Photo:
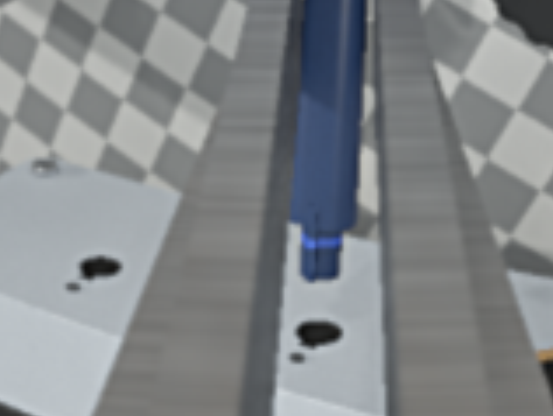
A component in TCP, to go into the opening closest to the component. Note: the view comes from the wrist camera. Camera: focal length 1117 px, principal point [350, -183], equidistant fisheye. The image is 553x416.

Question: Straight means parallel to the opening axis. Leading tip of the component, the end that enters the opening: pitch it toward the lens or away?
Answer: Away
